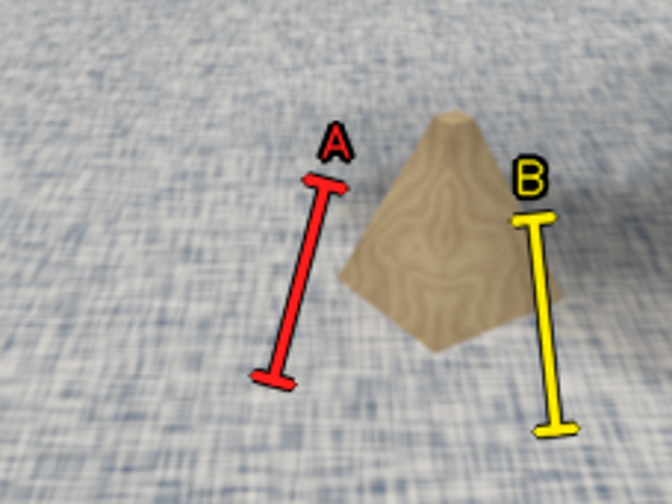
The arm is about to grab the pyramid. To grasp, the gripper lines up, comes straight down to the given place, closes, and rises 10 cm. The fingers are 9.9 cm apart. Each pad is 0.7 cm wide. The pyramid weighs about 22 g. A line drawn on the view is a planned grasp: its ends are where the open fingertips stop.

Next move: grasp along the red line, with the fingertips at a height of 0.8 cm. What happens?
The fingers miss it, and close on air.
